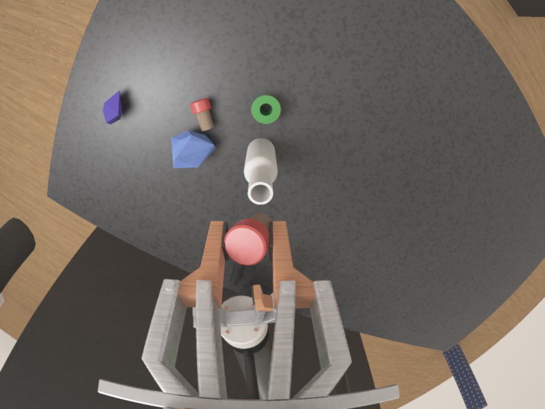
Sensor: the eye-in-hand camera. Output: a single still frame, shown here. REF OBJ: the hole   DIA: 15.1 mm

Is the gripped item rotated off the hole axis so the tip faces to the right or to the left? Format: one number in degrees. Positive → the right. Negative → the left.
13
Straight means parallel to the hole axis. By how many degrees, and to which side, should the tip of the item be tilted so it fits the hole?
13° to the left
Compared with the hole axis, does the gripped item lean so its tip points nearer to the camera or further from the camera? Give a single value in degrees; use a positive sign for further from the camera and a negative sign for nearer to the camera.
14
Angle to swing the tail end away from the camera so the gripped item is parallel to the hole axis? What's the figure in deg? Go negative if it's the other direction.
14
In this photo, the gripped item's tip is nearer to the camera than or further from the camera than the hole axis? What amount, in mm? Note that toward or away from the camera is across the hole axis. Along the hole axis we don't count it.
nearer, 10.2 mm
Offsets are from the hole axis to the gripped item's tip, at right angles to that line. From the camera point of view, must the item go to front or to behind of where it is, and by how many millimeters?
To behind, 10.2 mm
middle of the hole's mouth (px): (260,193)
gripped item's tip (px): (260,224)
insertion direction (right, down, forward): [-0.02, -0.48, 0.88]
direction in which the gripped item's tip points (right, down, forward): [0.20, -0.24, 0.95]
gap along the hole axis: 57.6 mm
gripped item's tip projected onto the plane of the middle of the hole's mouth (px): (260,181)
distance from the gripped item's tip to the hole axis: 10.2 mm
